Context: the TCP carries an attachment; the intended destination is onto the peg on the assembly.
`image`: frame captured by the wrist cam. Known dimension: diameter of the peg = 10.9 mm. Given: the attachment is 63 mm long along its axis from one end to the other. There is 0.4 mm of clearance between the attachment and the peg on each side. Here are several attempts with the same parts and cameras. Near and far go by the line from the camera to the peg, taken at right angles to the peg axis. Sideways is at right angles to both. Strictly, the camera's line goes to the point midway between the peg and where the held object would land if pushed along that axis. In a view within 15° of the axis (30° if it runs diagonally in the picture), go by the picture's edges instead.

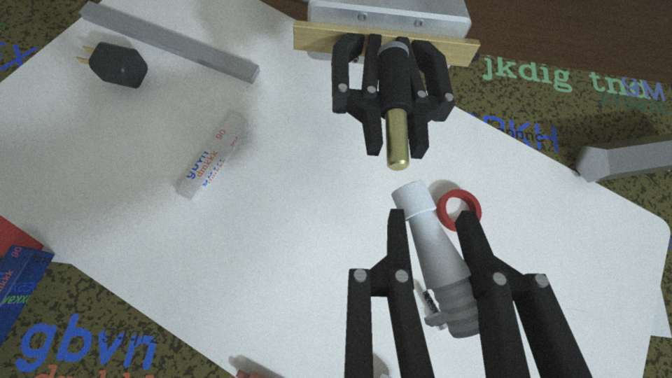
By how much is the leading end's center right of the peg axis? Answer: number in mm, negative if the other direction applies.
3.6

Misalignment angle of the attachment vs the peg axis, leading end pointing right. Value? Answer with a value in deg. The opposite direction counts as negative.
-20

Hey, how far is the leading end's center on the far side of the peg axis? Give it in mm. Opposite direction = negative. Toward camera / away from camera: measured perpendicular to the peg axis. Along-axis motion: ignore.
-2.5

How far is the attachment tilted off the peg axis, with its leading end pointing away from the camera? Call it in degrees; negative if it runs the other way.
-7

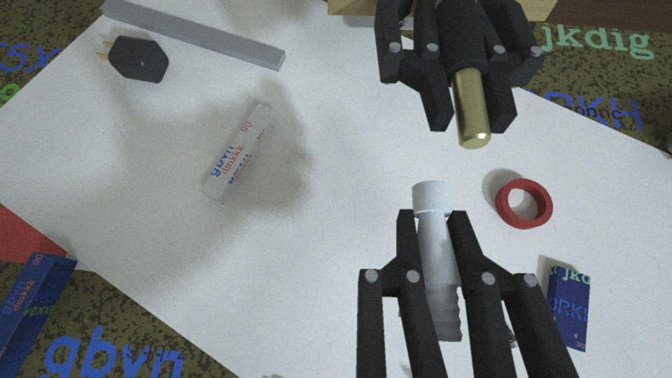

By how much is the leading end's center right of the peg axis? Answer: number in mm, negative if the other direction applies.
-19.2

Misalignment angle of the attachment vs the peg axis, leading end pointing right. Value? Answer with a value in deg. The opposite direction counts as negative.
1

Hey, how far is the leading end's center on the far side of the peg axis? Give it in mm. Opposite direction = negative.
27.8

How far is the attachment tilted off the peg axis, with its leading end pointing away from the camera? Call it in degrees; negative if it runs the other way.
2

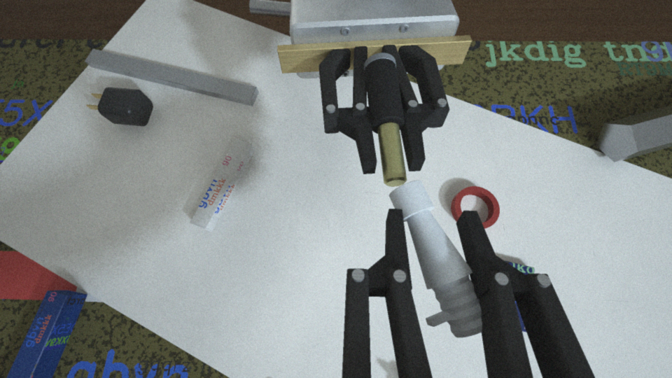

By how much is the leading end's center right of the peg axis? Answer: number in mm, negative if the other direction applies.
3.8

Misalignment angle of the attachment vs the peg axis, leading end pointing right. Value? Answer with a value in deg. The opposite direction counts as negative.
-17

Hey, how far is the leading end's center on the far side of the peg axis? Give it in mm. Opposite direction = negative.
-0.9

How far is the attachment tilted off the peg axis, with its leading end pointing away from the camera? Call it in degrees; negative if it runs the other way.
-4

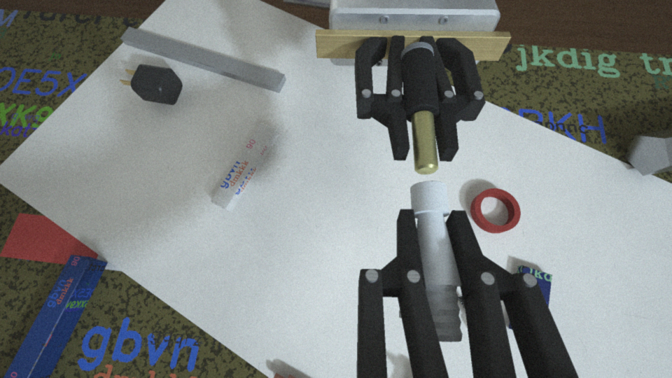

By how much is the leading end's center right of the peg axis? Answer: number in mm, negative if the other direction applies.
0.0

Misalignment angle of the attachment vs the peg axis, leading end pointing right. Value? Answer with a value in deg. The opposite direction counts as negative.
0

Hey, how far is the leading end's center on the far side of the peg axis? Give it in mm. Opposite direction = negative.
0.0

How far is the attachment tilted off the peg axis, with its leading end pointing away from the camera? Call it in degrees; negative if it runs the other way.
0

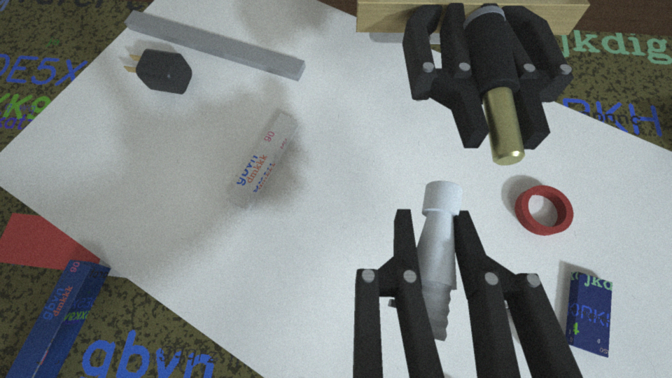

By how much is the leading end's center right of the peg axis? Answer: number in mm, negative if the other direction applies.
-26.0

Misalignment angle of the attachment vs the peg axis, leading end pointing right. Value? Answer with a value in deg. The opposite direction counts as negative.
11

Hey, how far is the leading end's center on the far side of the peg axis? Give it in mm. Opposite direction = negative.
16.6

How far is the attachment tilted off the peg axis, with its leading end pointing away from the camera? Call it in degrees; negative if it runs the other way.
6

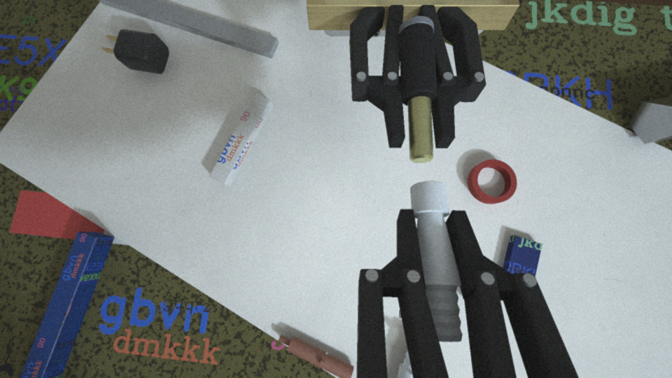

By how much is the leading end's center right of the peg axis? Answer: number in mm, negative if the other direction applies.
2.2

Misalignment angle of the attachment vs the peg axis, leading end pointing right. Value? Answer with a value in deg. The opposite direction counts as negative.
-2

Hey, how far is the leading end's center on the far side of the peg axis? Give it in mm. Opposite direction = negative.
1.4

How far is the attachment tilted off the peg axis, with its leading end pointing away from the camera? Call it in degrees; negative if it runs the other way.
9

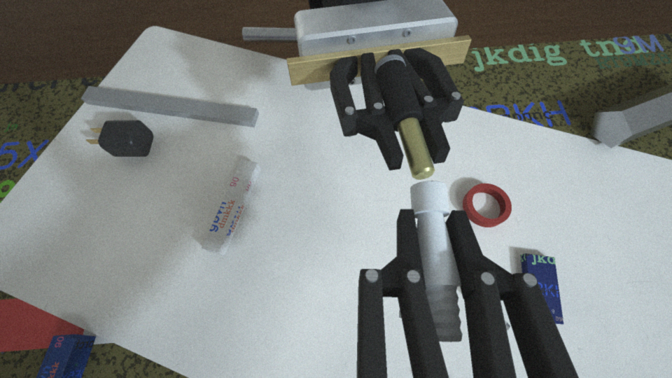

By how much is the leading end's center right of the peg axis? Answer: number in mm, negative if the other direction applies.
0.0

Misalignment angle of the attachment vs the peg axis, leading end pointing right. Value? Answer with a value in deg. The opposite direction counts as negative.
12

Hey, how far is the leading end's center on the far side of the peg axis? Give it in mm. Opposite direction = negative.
-0.4

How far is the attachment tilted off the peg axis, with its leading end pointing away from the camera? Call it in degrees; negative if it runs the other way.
0

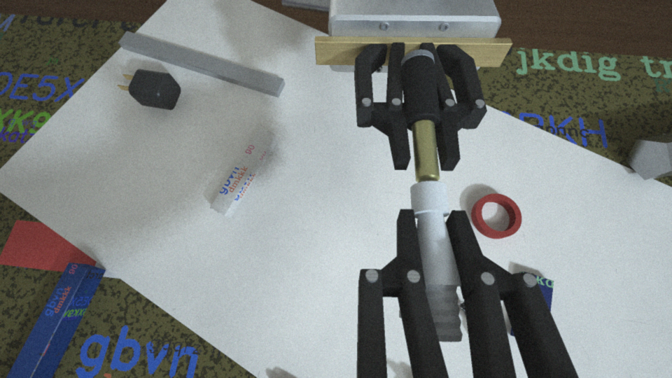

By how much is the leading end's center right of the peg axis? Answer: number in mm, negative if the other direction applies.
-0.2

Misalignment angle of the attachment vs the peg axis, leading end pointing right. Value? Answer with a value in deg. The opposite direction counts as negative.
0

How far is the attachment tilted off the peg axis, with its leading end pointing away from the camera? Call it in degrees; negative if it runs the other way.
0
